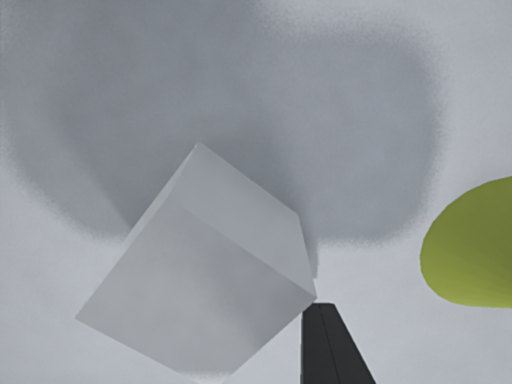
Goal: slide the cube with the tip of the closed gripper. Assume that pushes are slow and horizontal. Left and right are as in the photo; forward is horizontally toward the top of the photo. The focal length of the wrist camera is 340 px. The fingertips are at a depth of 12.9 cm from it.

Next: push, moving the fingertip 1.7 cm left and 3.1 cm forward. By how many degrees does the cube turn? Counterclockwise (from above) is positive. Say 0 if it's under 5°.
27

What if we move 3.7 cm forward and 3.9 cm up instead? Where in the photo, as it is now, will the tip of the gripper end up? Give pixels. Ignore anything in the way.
(355, 308)

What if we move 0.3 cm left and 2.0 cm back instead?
(304, 348)

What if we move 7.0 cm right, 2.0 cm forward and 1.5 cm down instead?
(492, 243)

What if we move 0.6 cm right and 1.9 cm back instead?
(329, 345)

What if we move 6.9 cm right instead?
(499, 309)
